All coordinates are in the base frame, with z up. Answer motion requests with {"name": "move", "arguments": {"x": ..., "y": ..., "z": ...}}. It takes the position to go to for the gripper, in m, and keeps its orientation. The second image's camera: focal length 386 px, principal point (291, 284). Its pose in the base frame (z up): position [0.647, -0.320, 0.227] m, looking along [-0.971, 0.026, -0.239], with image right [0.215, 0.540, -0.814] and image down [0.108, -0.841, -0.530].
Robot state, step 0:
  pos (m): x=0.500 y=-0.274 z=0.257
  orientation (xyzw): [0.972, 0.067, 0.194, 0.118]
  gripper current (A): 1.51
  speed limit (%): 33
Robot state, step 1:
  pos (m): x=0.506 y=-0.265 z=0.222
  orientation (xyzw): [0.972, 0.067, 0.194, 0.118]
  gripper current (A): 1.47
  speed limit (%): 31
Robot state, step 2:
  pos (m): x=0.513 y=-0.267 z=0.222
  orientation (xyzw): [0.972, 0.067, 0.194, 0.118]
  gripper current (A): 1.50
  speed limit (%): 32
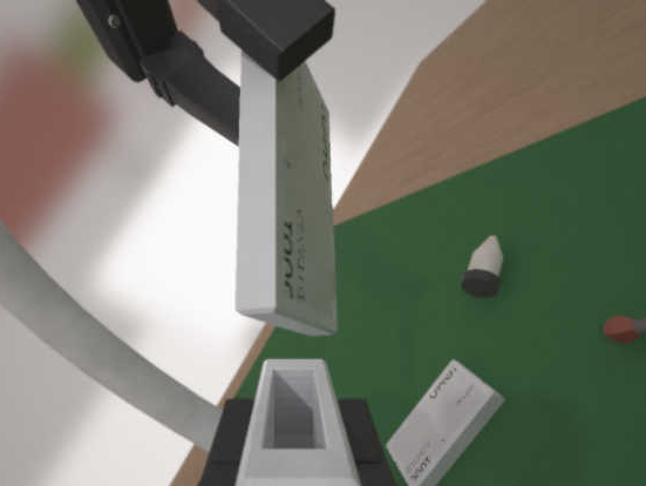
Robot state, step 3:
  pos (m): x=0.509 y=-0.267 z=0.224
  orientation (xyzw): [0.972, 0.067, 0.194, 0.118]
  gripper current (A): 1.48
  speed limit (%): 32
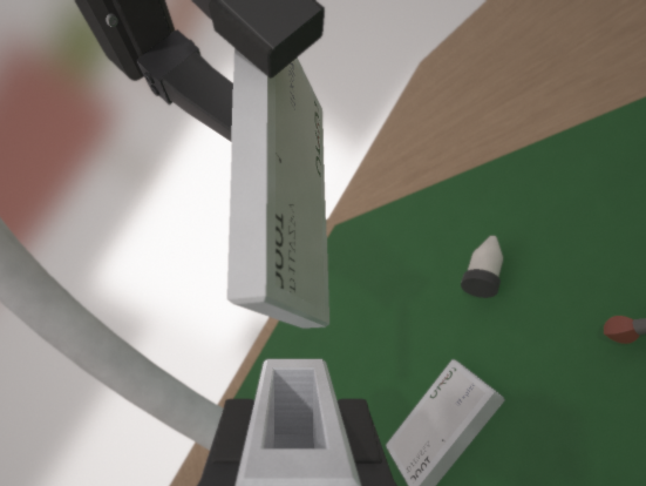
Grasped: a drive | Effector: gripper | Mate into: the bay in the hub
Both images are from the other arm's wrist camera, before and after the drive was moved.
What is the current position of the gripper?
x=0.509 y=-0.267 z=0.224
